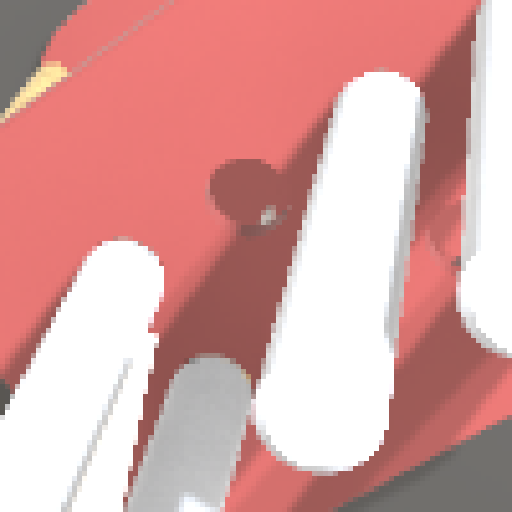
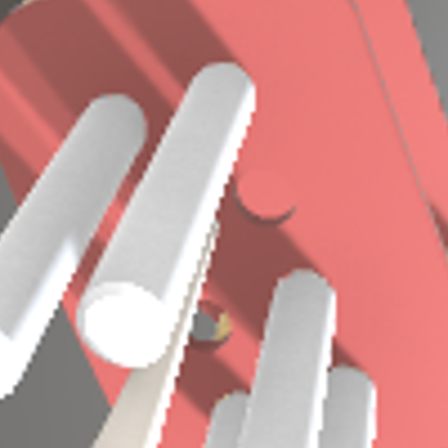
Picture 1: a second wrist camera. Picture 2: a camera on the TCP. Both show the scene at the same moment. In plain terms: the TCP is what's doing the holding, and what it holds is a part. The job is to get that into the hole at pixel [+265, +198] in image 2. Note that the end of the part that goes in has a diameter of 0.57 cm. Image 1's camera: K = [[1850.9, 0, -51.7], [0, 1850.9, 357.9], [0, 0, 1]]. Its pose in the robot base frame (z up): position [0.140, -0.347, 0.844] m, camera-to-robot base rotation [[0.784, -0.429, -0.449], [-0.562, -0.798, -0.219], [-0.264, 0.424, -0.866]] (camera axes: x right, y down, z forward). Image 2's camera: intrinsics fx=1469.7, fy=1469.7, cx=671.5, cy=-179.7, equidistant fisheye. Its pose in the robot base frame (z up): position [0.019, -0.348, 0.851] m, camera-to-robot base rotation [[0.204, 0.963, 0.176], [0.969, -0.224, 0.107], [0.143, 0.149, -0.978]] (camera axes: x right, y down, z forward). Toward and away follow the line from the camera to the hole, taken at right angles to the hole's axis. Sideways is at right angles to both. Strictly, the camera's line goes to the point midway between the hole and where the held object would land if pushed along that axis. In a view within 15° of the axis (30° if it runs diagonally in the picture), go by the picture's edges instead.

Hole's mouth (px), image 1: (247, 197)
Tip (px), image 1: (149, 338)
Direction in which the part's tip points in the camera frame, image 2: [-0.11, -0.17, 0.98]

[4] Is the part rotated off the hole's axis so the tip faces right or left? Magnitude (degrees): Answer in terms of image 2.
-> 1° right

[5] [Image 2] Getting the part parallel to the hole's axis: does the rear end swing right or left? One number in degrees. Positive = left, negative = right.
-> -1
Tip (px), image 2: (214, 224)
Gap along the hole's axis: 23.9 mm

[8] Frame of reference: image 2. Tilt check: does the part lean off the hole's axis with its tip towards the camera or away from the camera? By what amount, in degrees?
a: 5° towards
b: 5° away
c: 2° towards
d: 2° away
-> c
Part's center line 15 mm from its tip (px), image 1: (124, 417)
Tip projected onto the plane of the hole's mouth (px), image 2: (241, 149)
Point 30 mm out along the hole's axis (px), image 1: (203, 321)

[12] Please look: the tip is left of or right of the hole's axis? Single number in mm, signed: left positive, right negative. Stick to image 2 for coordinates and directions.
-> 4.9

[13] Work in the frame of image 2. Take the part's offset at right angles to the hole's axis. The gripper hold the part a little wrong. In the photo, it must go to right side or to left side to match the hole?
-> Right side

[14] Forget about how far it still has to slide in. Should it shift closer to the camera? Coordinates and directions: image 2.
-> No

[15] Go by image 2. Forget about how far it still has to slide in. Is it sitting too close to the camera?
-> Yes
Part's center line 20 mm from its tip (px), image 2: (180, 307)
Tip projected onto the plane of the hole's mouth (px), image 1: (190, 240)

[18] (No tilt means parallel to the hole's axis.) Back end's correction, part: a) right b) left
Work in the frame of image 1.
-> b

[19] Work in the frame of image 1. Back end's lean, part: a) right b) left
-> a

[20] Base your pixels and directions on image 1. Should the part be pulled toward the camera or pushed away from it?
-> pulled

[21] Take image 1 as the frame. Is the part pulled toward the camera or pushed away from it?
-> pushed
